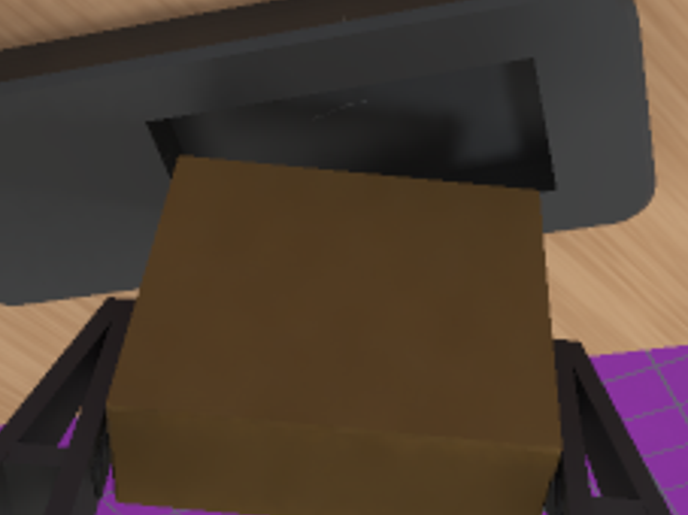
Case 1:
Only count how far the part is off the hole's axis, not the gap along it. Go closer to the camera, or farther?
Closer.
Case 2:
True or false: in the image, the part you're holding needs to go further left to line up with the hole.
True
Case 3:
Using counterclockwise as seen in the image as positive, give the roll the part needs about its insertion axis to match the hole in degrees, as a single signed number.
18
